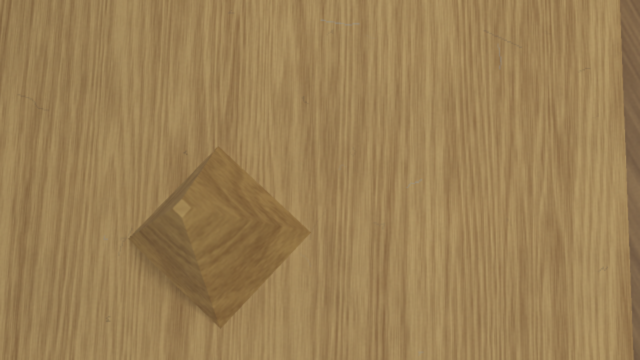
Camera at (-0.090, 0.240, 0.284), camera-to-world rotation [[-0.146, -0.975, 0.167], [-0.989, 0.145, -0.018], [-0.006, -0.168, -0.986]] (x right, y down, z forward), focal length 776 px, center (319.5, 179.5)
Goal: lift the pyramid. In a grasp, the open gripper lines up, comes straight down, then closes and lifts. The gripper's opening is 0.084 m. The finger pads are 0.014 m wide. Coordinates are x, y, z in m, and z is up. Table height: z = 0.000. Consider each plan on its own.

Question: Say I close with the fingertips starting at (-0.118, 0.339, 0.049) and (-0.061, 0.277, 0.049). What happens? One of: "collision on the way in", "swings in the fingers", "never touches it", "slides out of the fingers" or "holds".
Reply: collision on the way in

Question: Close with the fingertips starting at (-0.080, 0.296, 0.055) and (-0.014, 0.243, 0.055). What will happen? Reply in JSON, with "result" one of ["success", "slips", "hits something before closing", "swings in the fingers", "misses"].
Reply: {"result": "success"}

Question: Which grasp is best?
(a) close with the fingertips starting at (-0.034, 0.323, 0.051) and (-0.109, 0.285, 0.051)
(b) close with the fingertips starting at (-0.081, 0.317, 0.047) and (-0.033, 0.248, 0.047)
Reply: (b)

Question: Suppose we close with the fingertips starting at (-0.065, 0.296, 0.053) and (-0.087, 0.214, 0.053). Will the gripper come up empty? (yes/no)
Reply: yes

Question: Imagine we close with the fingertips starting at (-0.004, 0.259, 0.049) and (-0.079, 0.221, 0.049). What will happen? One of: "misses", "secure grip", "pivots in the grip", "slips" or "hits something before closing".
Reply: misses

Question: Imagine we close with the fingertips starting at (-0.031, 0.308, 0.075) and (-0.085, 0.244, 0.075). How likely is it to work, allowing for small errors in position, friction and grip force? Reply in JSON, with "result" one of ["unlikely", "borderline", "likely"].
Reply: {"result": "borderline"}
